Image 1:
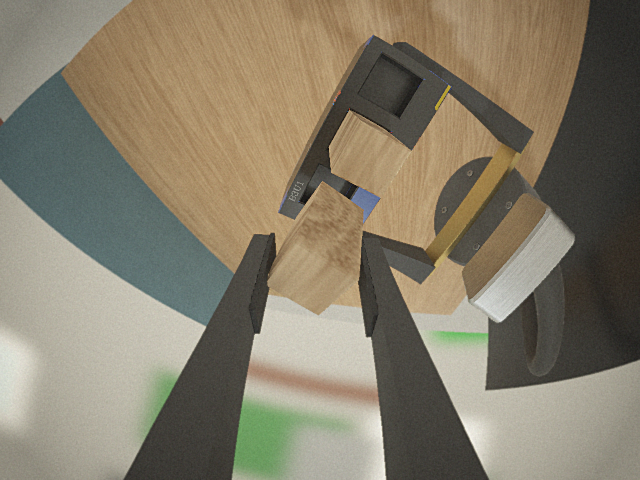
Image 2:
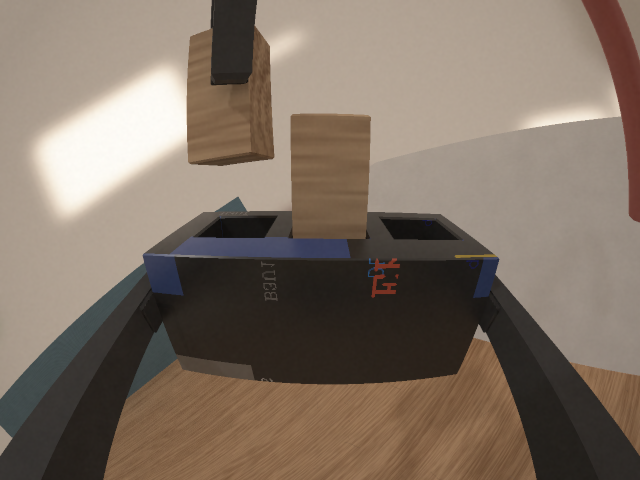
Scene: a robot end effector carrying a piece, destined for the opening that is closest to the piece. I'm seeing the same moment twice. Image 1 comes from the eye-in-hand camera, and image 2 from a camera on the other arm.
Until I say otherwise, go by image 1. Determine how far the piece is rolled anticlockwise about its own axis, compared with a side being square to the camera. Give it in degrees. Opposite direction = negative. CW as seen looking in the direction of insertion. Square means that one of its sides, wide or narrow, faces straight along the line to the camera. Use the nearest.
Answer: -19
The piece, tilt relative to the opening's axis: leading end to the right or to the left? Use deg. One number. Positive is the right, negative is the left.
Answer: 9
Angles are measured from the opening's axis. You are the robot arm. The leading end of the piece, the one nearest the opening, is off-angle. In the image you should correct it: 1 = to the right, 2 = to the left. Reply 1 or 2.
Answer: 2
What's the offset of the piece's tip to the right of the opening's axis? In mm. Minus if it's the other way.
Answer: -0.3
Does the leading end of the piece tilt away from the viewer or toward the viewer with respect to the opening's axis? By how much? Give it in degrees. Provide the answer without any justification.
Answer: Away, 1 degree
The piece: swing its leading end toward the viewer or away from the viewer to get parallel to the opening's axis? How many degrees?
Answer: Toward, 1 degree
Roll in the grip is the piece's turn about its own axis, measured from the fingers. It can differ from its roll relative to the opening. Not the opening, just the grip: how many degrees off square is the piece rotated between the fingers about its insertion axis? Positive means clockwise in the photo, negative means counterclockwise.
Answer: 31°
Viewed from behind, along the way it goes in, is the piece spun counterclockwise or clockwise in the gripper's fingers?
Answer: clockwise
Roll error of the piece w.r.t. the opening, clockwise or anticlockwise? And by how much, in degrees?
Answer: Clockwise, 6 degrees
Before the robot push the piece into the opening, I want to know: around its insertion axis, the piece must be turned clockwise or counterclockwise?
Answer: Counterclockwise
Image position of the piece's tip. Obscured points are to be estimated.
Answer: x=329, y=212
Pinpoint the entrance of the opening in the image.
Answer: x=329, y=193
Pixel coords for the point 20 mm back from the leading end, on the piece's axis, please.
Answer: x=321, y=240
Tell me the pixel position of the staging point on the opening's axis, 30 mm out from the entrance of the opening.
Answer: x=331, y=226
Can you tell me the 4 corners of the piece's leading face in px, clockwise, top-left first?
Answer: x=323, y=182, x=361, y=209, x=335, y=239, x=298, y=215
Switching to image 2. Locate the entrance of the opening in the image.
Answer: x=238, y=225
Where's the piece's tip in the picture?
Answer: x=233, y=161
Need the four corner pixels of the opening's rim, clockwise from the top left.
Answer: x=195, y=236, x=220, y=216, x=275, y=216, x=262, y=237
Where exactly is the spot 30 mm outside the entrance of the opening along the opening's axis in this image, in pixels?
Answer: x=232, y=126
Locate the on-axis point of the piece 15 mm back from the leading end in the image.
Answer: x=231, y=112
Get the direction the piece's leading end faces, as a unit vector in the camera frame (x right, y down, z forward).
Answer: [0.06, 0.97, 0.22]
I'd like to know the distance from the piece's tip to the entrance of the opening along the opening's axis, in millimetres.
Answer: 19.7 mm
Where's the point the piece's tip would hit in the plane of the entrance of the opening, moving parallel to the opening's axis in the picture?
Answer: x=238, y=225
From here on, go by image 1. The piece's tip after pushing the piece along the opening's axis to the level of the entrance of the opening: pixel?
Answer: x=328, y=192
